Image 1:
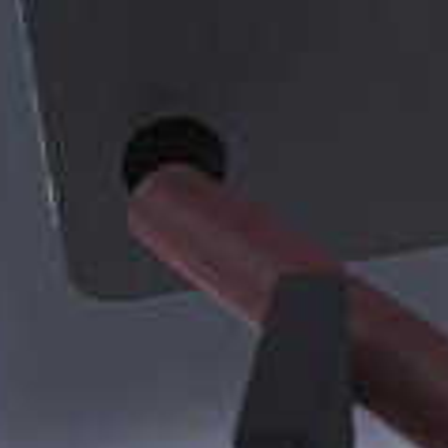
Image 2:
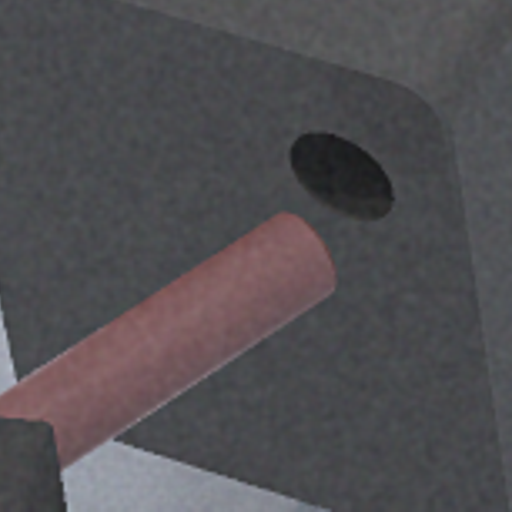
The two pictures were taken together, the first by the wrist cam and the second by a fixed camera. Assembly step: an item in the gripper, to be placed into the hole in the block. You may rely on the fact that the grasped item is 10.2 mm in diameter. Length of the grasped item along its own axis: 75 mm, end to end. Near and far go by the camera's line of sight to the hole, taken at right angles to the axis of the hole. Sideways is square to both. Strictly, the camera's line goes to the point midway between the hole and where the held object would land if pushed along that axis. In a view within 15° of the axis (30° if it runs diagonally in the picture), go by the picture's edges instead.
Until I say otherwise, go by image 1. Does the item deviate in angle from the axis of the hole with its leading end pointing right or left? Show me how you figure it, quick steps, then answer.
Leading end at [166, 204]
30 mm back along its center line: [310, 305]
If it were straight, that would be at [201, 329]
The difference has a component of 111.9 px right
At about 10.38 px/mm, that's 111.9 / 10.38 = 10.8 mm
Its tail end leans asin(10.8 / 30) = 21° that way, so its leading end points left
Final answer: Left

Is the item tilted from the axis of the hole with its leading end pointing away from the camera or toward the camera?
Toward
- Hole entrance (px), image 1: [175, 165]
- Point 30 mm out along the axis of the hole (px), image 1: [209, 276]
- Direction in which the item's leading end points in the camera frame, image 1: [-0.63, -0.31, 0.71]
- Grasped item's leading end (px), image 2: [310, 250]
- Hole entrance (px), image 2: [341, 177]
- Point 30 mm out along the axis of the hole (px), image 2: [197, 370]
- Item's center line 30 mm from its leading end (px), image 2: [80, 400]
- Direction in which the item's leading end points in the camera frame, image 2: [0.71, -0.45, 0.55]
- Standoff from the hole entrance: 10.7 mm
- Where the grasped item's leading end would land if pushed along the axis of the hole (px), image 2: [360, 182]
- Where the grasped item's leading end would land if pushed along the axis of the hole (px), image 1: [156, 168]
